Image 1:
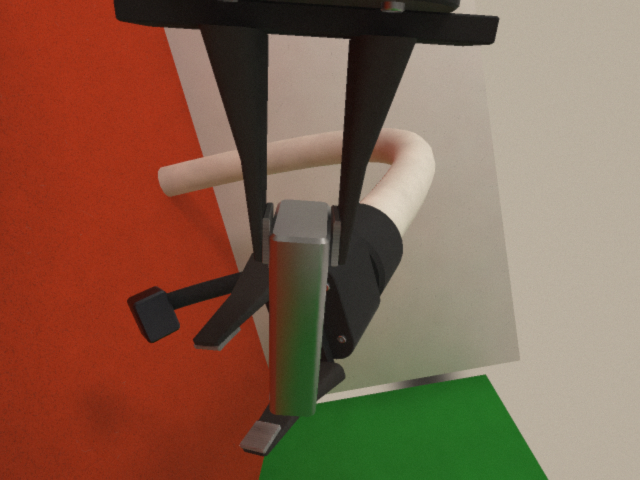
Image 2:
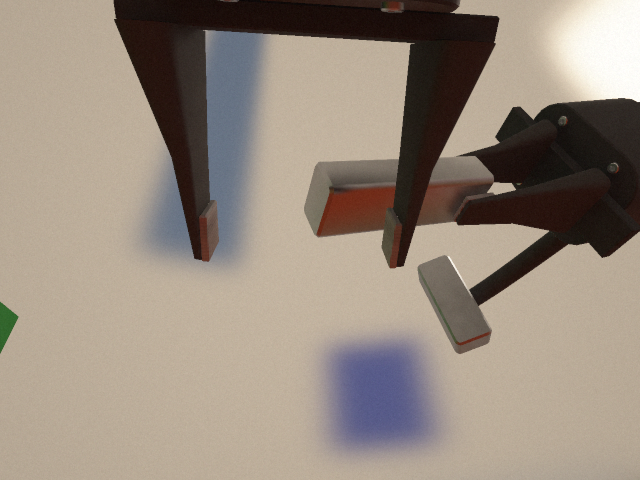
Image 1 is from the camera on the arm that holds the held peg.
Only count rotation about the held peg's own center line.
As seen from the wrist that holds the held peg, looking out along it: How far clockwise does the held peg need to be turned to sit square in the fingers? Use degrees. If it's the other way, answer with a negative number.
-3
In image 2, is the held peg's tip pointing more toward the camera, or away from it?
toward
